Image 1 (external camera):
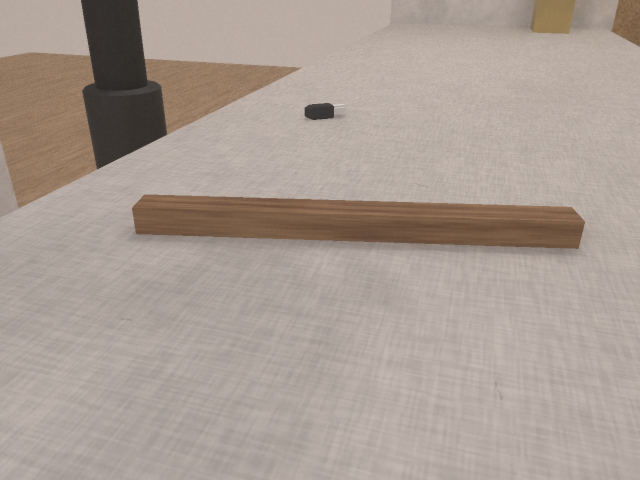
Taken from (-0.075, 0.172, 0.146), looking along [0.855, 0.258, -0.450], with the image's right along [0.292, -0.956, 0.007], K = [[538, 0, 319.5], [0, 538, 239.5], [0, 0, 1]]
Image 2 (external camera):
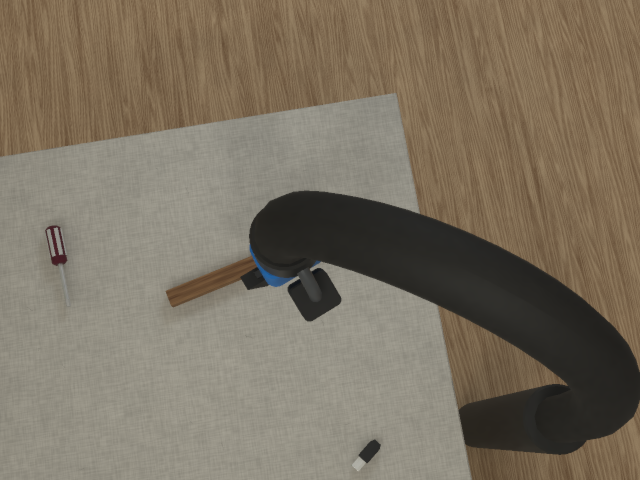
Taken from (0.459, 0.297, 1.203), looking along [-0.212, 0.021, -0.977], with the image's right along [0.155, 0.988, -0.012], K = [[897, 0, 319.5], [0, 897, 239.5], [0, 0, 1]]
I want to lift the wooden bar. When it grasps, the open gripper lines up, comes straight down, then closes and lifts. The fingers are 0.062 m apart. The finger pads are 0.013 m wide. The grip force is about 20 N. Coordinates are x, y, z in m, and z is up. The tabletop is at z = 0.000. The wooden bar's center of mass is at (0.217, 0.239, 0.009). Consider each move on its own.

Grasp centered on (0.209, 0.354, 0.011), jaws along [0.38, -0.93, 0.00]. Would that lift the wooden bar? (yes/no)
no

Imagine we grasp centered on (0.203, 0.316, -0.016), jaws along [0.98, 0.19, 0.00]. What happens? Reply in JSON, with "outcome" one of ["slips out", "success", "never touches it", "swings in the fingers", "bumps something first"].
{"outcome": "bumps something first"}

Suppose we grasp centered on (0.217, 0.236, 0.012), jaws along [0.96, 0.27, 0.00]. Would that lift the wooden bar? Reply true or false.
true
